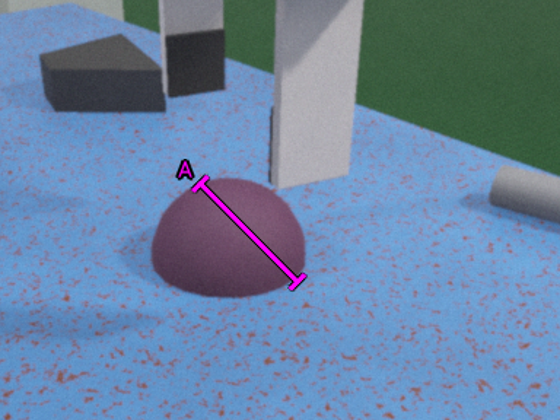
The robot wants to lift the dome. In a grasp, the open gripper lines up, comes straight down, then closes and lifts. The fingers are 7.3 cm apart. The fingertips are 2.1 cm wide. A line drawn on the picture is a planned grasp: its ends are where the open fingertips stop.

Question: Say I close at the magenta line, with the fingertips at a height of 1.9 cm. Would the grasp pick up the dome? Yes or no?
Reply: No
